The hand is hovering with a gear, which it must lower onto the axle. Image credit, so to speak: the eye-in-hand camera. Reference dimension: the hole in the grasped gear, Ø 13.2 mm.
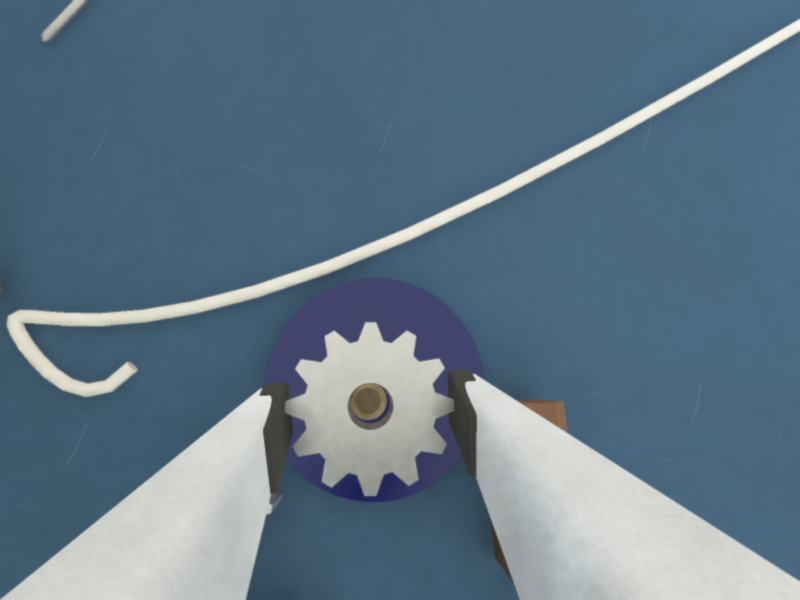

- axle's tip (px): (367, 400)
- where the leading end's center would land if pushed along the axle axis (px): (370, 403)
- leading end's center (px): (370, 403)
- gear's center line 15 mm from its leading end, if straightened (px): (370, 404)
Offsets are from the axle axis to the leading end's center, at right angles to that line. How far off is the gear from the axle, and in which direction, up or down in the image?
1 mm down
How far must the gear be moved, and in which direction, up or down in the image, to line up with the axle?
1 mm up
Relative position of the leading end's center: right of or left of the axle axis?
right
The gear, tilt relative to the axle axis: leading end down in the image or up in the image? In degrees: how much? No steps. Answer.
0°
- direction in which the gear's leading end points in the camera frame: [-0.06, 0.19, 0.98]
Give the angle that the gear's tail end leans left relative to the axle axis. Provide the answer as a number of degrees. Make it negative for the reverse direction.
0
